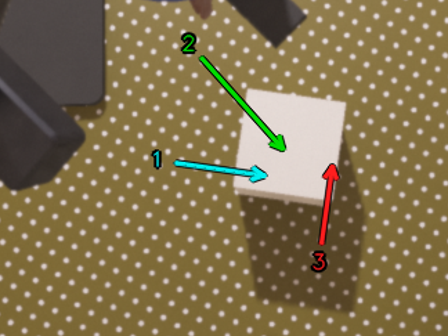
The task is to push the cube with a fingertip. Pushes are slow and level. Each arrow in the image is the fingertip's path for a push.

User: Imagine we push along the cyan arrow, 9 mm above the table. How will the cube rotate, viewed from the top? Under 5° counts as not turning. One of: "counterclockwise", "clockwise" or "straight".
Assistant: counterclockwise
